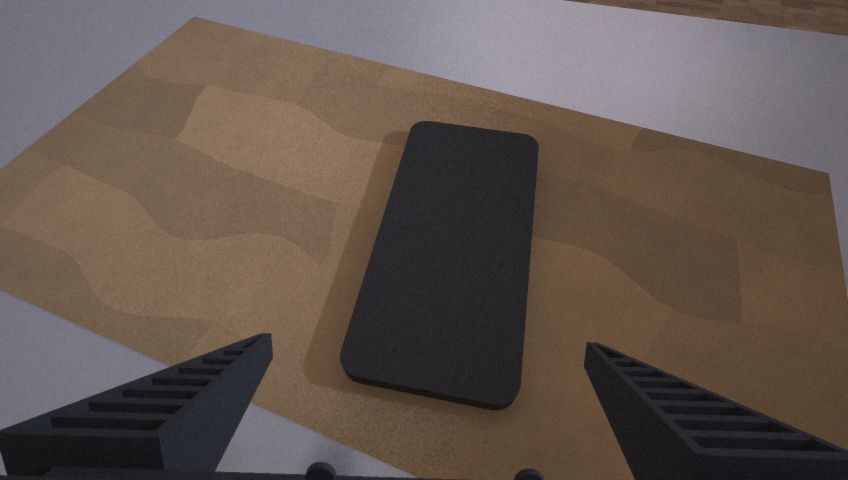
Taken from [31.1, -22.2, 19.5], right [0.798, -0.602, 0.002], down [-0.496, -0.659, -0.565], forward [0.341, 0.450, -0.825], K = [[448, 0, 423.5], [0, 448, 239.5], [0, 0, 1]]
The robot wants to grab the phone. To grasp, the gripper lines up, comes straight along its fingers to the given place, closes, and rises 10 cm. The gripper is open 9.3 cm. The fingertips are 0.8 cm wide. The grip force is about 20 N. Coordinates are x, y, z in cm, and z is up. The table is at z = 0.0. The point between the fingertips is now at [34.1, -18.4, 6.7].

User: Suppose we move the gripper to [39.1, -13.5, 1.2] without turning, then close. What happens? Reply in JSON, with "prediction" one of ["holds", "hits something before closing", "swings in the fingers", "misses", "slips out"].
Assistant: {"prediction": "slips out"}

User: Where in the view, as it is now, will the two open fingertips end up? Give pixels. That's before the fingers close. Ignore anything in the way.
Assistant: [352, 249] and [543, 254]

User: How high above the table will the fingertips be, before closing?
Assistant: 1.2 cm

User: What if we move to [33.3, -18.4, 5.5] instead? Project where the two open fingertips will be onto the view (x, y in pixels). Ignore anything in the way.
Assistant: [260, 373] and [557, 382]
